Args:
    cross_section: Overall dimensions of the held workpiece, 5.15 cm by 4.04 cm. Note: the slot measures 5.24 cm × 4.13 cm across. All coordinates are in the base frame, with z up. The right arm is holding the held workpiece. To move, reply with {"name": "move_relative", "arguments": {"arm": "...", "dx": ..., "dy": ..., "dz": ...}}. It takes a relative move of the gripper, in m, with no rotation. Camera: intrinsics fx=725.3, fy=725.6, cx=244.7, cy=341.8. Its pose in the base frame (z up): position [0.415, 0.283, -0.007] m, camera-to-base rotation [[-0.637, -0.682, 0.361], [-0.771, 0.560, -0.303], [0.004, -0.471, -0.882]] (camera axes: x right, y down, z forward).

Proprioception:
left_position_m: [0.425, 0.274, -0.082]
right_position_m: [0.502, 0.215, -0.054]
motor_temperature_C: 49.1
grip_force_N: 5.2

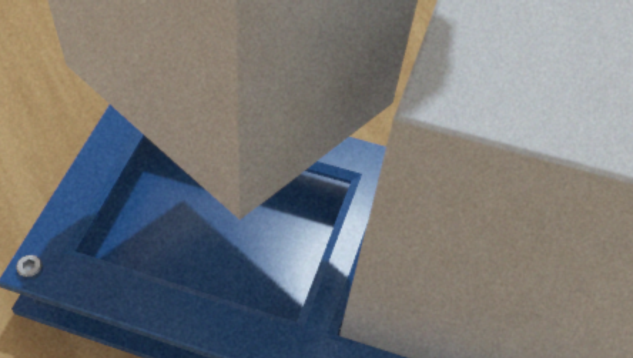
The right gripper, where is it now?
[0.502, 0.215, -0.054]

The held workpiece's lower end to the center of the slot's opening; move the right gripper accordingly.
{"name": "move_relative", "arguments": {"arm": "right", "dx": -0.004, "dy": 0.007, "dz": -0.030}}

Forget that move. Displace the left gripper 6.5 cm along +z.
{"name": "move_relative", "arguments": {"arm": "left", "dx": 0.000, "dy": 0.000, "dz": 0.065}}
